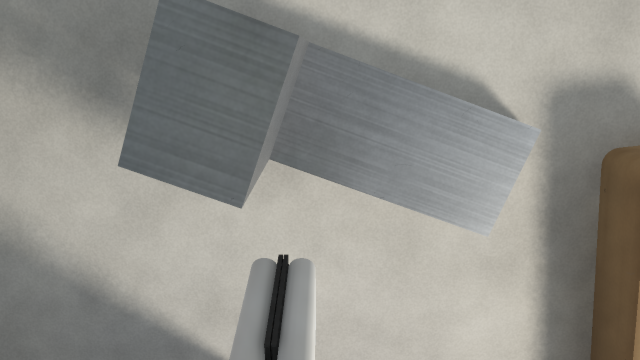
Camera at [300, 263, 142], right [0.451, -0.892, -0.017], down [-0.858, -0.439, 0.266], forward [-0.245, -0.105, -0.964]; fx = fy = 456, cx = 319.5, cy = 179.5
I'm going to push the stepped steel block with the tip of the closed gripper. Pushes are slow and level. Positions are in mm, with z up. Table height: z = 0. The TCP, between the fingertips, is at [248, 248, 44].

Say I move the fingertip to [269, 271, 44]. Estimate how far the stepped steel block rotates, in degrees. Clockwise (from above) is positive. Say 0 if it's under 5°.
18

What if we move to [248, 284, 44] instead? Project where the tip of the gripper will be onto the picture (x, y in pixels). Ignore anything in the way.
[144, 222]

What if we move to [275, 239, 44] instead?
[374, 206]

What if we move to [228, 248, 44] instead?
[251, 351]
